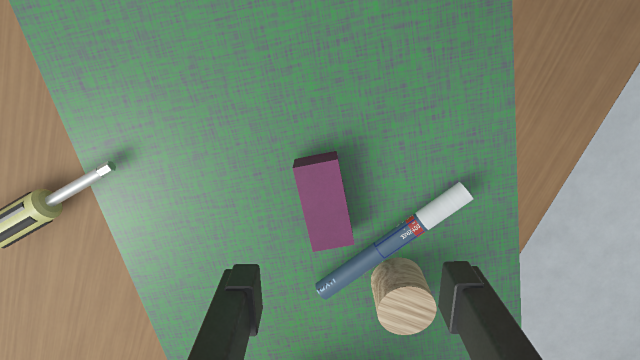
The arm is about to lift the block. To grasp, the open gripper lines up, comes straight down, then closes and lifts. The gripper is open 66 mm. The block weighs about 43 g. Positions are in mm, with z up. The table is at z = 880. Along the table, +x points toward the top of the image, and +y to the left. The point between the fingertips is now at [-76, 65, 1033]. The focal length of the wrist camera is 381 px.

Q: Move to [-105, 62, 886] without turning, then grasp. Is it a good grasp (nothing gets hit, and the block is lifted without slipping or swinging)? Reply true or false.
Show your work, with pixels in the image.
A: Open fingertips: [295, 201] and [382, 200]
Their height above the table: 6 mm
Way in: clear.
The fingers overlap it by 16 mm from their tips.
Width at the pads: 32 mm
Once gripped, the pads press on it head-on.
Weight: about 43 g
Center of mass: [324, 201], 1 mm horizontally from the middle of where it's gripped
The pads can hold that.
Answer: true

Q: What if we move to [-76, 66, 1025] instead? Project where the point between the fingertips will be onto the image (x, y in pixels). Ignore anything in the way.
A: [346, 273]

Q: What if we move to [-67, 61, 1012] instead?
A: [356, 237]

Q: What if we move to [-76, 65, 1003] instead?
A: [345, 244]

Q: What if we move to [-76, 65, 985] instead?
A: [343, 226]

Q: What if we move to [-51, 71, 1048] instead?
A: [336, 248]

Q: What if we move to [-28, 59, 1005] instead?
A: [362, 141]

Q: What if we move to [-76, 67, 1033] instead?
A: [343, 286]
